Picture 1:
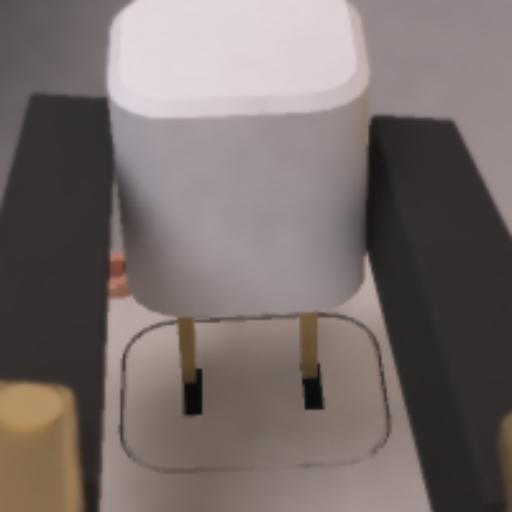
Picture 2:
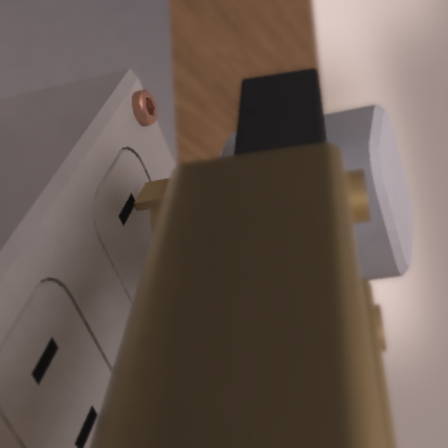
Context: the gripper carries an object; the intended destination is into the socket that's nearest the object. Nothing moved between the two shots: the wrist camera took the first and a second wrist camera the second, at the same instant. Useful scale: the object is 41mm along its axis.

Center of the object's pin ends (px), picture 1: (248, 361)
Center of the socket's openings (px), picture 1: (252, 388)
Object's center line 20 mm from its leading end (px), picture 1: (242, 217)
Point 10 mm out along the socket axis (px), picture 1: (249, 319)
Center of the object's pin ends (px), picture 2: (153, 228)
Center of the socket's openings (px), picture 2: (142, 240)
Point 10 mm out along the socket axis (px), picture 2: (198, 231)
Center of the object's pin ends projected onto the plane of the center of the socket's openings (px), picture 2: (146, 229)
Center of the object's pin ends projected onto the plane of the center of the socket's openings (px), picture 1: (249, 370)

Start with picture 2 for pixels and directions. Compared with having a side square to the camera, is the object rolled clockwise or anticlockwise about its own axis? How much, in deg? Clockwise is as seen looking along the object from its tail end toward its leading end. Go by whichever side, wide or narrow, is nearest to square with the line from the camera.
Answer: 31° anticlockwise

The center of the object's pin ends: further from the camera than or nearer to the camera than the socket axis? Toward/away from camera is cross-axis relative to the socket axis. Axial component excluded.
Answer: Further

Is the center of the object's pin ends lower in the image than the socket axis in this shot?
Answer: No

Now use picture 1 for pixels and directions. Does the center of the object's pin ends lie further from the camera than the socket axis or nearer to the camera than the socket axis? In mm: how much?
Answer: 2.8 mm further

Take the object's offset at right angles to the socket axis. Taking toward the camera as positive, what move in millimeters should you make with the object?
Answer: 2.8 mm
